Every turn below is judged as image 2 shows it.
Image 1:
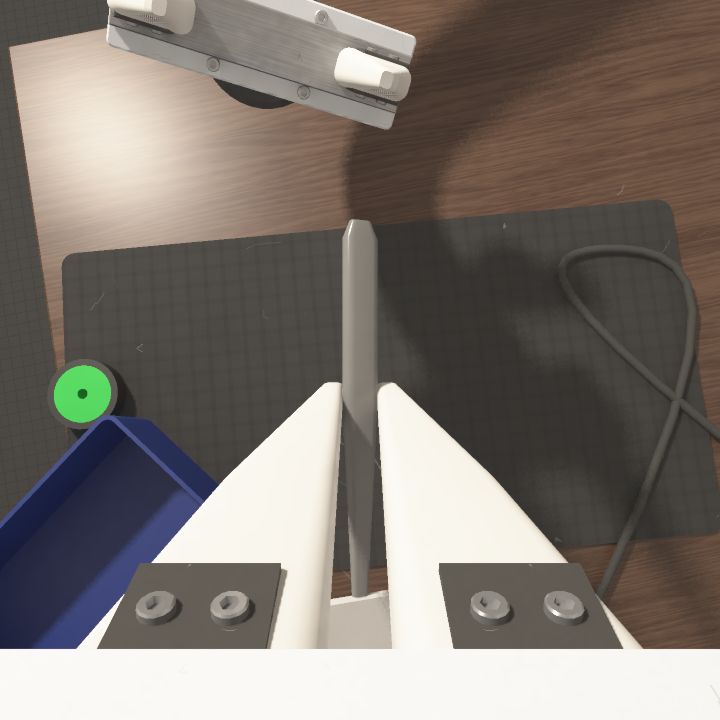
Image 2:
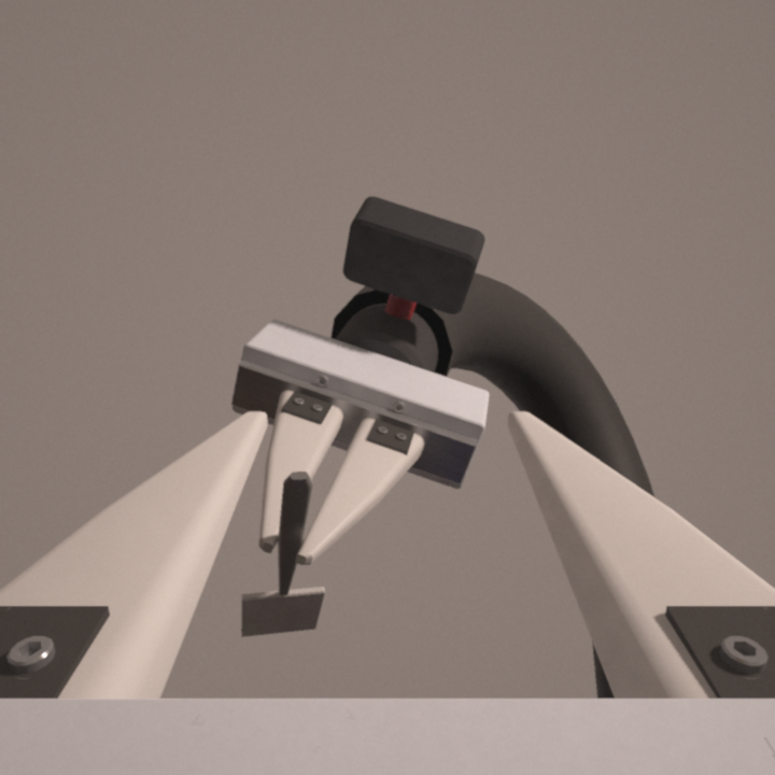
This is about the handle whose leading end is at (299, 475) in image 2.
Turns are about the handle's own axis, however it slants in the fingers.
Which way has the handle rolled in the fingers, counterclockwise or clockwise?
counterclockwise
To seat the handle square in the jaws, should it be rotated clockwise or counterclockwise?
clockwise
